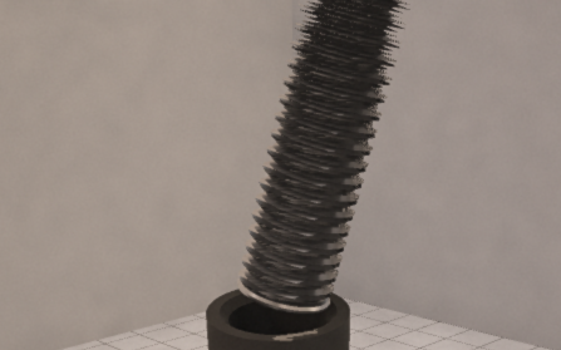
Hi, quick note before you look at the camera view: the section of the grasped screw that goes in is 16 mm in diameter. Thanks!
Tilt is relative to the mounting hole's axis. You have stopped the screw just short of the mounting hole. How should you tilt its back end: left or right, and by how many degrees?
Left, 14°

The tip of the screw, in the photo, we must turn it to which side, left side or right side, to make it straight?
right

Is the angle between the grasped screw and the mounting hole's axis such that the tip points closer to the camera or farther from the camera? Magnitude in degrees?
Closer, 1°

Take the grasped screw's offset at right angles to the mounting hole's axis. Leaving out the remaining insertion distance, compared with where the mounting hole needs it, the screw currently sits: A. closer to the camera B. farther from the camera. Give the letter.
B

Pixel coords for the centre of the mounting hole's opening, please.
x=278, y=310

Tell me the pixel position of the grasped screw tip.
x=282, y=295

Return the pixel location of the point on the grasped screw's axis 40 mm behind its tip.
x=346, y=41

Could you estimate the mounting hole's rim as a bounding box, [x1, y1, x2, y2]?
[228, 291, 328, 330]

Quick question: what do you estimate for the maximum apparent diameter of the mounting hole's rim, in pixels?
100 px

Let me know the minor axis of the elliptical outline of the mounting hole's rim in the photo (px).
40 px

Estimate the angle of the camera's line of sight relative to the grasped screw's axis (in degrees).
70°

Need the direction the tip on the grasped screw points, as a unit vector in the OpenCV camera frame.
[-0.25, 0.87, 0.42]

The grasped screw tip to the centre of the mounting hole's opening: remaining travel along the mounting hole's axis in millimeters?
1.9 mm

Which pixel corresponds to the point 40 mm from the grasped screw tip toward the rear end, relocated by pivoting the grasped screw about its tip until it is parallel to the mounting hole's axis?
x=277, y=33

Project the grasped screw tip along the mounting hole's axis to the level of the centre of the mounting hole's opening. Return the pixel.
x=282, y=306
